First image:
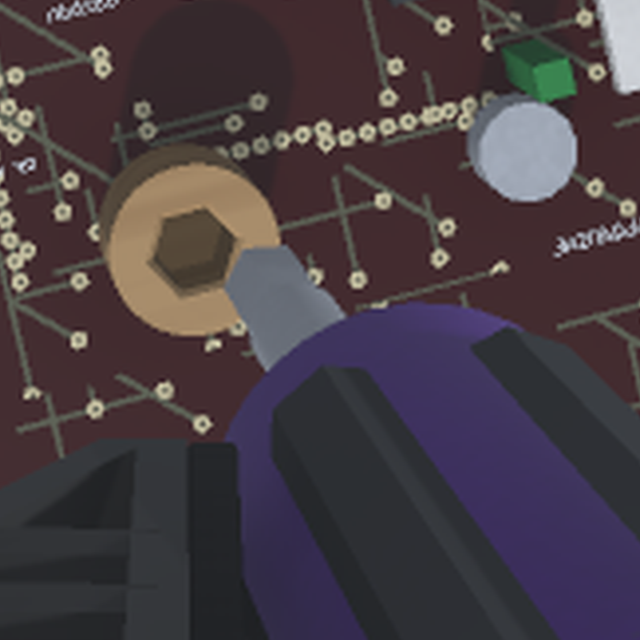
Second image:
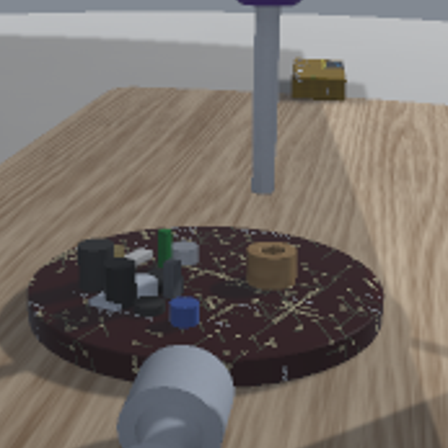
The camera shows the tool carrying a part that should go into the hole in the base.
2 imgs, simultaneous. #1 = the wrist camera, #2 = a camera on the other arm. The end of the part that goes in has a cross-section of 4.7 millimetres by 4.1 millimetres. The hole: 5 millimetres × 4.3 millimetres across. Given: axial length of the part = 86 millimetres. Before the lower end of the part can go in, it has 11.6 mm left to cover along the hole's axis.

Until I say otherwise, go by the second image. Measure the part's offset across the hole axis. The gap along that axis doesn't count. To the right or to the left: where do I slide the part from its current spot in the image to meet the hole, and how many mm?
To the right, 2.2 mm
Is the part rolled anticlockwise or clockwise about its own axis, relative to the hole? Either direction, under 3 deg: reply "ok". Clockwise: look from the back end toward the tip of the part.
clockwise
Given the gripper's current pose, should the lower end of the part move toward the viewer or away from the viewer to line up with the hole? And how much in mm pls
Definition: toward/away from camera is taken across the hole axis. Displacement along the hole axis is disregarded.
toward, 1.1 mm
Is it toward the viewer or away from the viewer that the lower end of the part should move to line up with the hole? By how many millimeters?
toward, 1.1 mm
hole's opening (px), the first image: (195, 250)
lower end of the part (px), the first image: (266, 283)
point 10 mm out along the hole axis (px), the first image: (218, 290)
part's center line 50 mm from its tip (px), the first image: (472, 596)
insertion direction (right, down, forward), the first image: [-0.13, -0.03, 0.99]
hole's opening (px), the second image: (272, 249)
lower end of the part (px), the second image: (262, 191)
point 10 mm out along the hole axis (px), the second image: (273, 201)
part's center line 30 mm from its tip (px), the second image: (266, 40)
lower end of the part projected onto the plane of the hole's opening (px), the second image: (261, 247)
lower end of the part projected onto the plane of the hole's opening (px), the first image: (236, 238)
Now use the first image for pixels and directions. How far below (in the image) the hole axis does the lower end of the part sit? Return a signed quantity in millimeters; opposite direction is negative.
-0.6
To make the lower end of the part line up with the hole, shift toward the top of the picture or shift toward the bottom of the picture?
down
